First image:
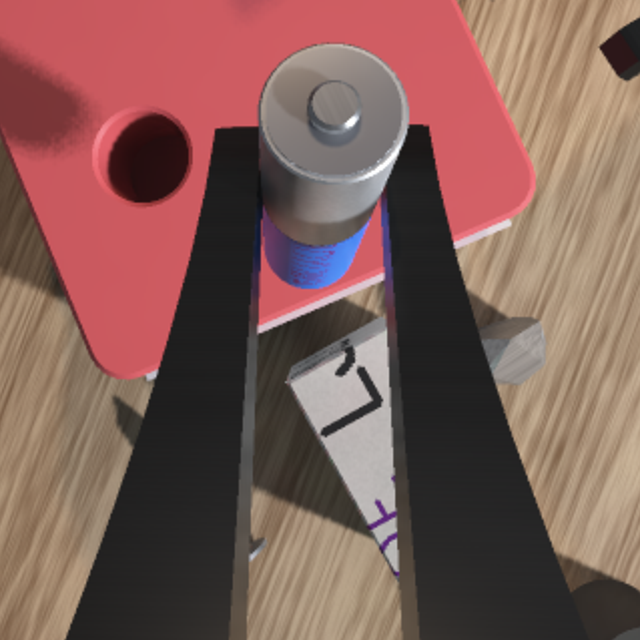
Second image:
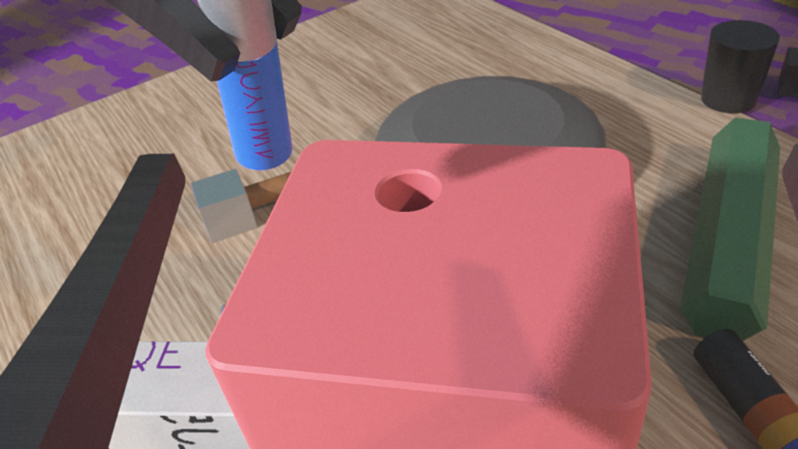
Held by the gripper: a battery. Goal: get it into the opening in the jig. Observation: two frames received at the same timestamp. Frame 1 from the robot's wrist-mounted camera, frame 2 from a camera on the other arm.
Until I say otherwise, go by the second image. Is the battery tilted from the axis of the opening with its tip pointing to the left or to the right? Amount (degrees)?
5 deg left

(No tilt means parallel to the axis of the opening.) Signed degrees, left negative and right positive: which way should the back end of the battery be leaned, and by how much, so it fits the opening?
-5°

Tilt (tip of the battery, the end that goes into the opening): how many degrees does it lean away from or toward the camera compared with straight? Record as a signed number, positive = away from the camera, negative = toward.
9°

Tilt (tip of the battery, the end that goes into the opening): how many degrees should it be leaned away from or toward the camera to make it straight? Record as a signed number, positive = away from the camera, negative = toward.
-9°

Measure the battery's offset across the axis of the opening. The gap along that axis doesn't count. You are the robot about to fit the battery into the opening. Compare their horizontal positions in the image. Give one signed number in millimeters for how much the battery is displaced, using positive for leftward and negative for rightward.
+26 mm

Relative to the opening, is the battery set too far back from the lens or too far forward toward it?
Too far forward toward the lens, 7 mm.
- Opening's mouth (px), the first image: (142, 156)
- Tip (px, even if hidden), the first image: (309, 245)
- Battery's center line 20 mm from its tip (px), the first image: (317, 200)
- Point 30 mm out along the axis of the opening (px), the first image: (89, 120)
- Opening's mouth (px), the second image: (408, 189)
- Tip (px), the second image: (263, 151)
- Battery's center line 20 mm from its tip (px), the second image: (246, 61)
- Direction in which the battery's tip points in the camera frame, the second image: [-0.02, 0.64, 0.77]
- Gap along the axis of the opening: 22 mm
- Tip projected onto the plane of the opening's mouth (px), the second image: (288, 237)
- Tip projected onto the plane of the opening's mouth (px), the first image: (311, 250)
